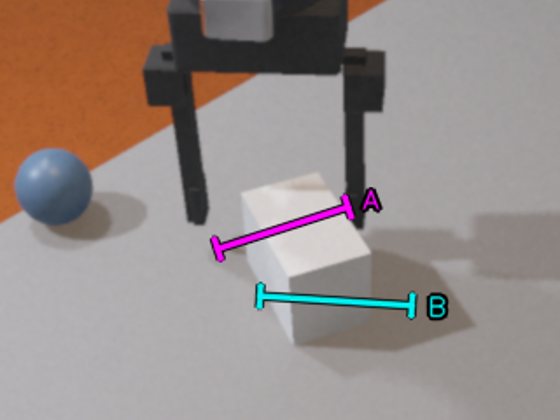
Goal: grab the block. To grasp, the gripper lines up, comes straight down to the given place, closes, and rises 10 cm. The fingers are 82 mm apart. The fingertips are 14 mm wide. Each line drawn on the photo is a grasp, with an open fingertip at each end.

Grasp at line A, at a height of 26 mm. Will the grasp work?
Yes.
